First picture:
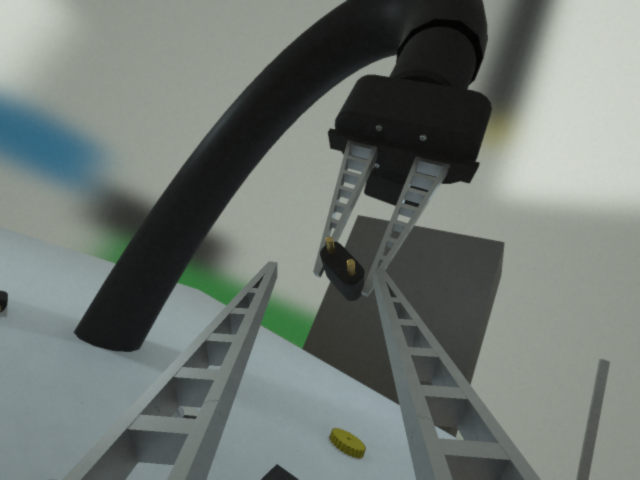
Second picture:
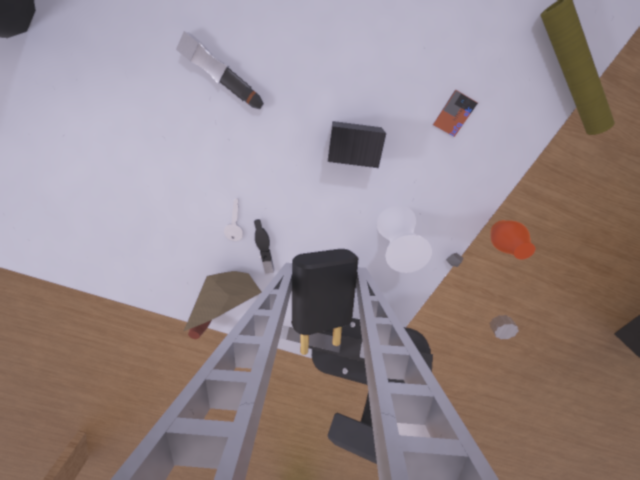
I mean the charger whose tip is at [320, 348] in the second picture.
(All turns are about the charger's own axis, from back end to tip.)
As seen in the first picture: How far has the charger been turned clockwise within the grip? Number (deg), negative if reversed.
27

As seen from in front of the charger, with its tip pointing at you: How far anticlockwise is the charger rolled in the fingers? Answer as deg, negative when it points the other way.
-27

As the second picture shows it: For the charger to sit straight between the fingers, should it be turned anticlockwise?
No

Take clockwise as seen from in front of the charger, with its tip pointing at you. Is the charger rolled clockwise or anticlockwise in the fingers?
Clockwise

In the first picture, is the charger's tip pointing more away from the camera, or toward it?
Toward
